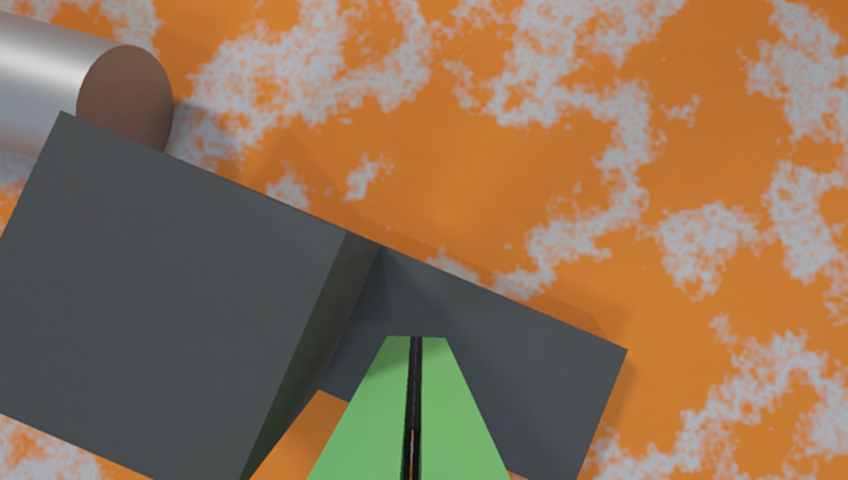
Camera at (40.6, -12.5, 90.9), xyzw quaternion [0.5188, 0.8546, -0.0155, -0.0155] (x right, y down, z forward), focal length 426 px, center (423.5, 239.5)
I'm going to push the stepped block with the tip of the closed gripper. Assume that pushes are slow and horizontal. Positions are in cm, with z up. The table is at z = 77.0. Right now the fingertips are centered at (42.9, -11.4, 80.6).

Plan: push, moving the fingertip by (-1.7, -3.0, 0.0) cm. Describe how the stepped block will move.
It slides, and turns counterclockwise by about 15° (seen from above).
